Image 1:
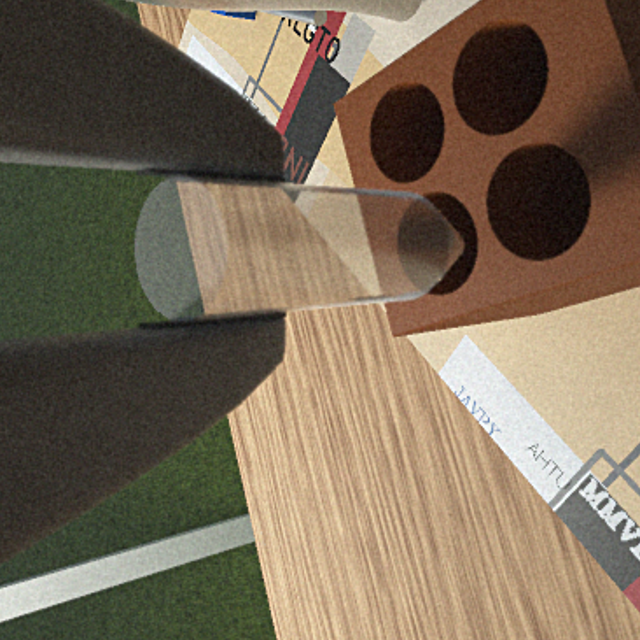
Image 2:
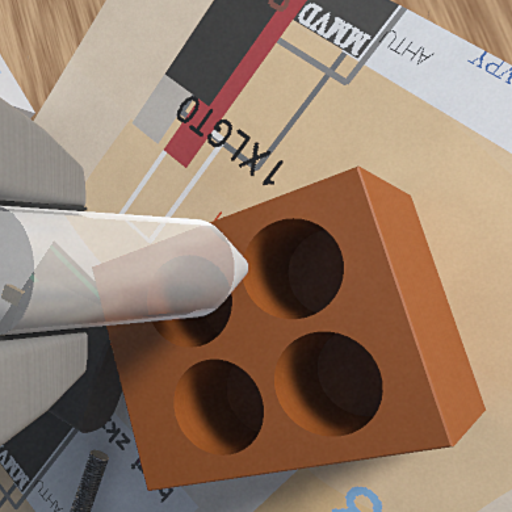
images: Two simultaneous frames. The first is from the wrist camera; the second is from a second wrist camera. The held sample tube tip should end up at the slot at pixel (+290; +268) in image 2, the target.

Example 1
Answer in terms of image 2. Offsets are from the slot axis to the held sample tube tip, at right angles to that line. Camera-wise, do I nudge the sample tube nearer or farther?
nearer

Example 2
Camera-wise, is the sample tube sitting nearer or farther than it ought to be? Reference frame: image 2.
farther

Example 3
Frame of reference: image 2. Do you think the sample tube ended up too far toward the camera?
No

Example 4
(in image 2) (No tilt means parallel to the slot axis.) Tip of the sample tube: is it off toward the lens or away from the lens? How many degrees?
Toward the lens, 9°

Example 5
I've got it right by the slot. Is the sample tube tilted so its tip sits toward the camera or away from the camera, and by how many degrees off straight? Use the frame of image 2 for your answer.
Tip toward the camera, 9°

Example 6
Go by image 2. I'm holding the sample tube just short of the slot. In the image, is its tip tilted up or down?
Up
